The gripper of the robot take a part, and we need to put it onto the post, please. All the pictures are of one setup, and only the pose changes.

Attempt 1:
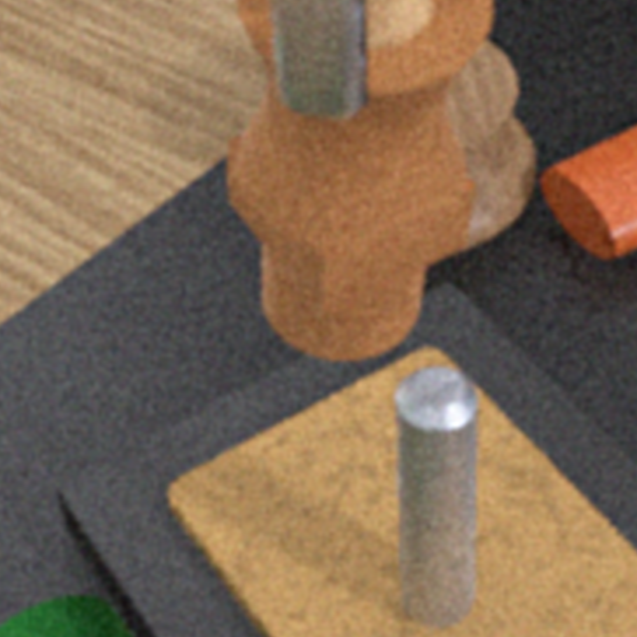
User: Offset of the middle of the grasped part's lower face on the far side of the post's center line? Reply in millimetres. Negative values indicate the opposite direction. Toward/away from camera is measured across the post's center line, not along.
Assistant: 6
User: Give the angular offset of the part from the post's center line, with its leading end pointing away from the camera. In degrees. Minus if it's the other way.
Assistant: 7.6
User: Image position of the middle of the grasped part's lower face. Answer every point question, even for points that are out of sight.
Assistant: x=340, y=296
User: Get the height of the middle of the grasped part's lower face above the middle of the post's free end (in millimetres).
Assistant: 13 mm

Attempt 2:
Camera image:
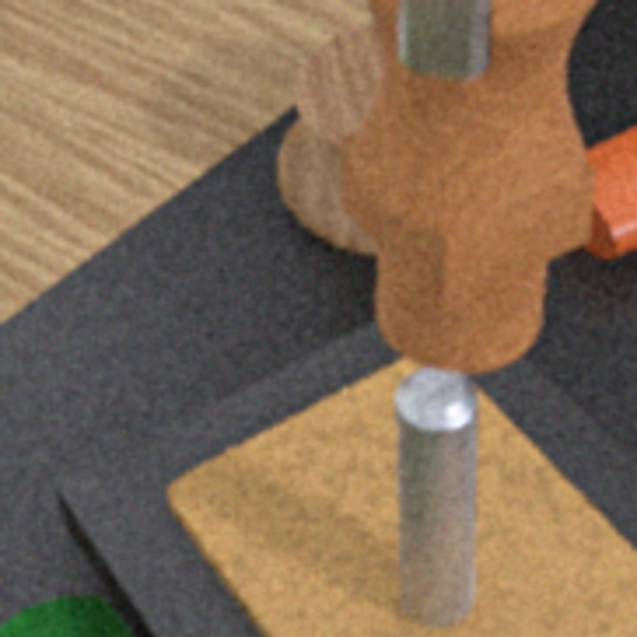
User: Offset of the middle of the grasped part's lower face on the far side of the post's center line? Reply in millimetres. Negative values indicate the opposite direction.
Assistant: -1
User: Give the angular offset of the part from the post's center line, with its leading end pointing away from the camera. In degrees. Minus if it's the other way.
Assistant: -1.7
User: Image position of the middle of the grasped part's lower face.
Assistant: x=458, y=314
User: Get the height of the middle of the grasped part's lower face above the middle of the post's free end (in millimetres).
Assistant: 16 mm

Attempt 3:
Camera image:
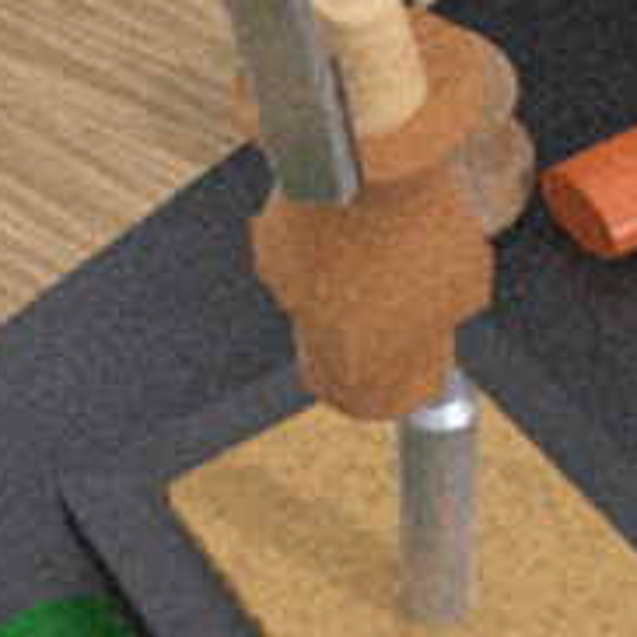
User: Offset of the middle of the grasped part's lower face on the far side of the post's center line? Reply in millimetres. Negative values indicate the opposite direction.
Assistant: 4
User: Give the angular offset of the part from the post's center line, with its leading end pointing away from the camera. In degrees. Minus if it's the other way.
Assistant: 8.4
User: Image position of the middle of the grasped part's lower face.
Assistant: x=375, y=356
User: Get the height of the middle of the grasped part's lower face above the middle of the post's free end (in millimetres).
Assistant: 2 mm

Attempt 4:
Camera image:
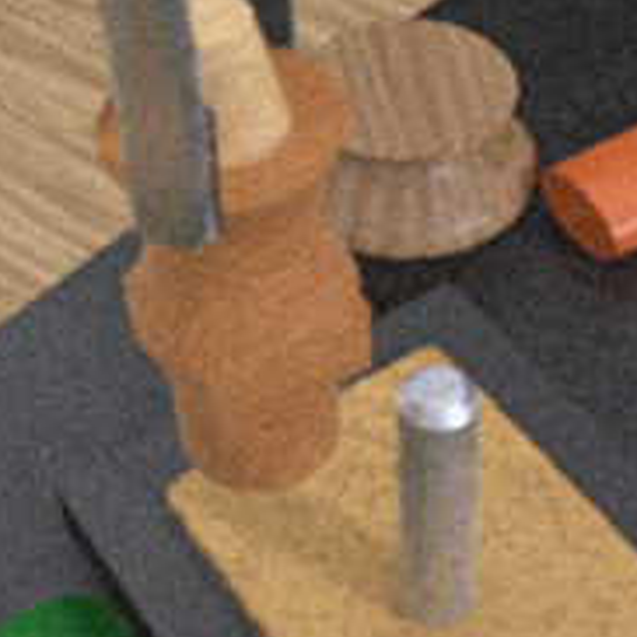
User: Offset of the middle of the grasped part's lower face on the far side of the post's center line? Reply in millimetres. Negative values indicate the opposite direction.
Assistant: -7
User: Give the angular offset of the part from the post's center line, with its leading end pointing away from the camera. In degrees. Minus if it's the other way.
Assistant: 2.1
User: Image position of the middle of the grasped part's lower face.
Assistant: x=261, y=427
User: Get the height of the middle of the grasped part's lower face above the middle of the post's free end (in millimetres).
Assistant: 2 mm
